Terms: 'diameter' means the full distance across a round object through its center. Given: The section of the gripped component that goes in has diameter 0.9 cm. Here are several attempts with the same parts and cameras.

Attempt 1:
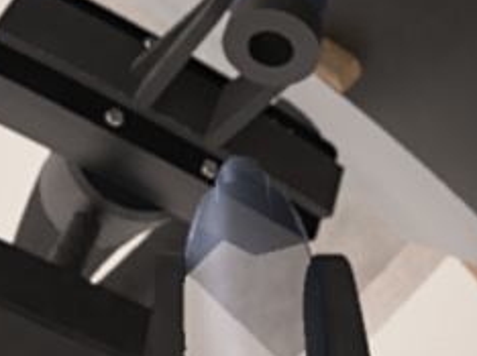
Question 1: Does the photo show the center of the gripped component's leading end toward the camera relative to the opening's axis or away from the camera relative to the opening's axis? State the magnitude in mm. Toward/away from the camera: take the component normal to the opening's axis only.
Away, 2 mm
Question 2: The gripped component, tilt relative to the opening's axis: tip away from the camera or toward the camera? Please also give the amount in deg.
Away, 2°
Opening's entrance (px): [270, 49]
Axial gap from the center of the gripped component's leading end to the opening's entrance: 30 mm

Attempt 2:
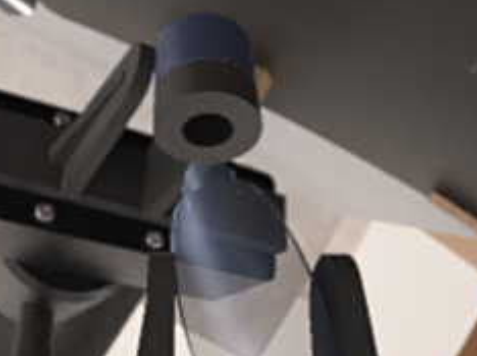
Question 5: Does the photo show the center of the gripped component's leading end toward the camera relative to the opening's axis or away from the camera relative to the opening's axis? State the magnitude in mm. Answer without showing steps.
Toward, 2 mm
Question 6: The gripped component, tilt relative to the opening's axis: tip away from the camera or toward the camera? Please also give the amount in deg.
Toward, 1°
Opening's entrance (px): [207, 131]
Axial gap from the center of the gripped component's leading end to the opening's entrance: 10 mm

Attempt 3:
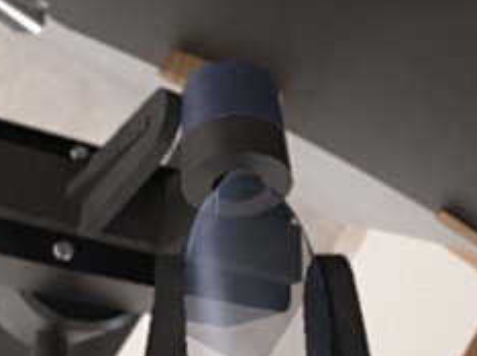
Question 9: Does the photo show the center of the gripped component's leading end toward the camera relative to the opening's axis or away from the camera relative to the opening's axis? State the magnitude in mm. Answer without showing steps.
Toward, 3 mm
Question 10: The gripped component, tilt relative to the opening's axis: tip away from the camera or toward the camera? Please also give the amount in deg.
Away, 13°
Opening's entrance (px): [237, 187]
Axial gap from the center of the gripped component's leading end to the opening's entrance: 1 mm

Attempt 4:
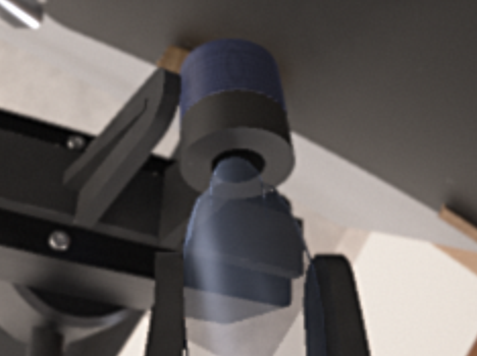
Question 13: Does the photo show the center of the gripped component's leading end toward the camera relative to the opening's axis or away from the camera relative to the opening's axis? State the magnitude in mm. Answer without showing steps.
Toward, 2 mm
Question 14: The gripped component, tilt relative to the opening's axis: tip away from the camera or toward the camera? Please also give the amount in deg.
Away, 1°
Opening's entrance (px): [238, 166]
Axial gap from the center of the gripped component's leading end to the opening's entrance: 2 mm

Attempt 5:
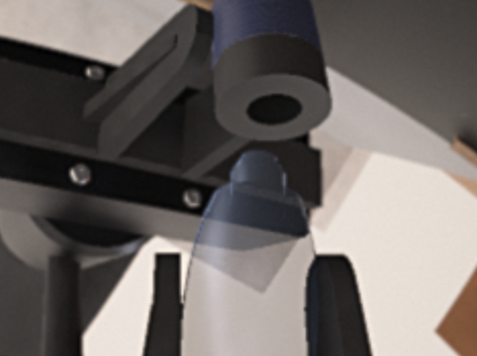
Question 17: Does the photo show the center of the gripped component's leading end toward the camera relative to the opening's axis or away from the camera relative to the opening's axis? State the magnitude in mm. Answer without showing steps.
Away, 1 mm
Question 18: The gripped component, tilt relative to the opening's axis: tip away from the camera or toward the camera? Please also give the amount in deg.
Away, 2°
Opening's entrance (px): [274, 110]
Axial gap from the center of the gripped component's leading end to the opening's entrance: 9 mm
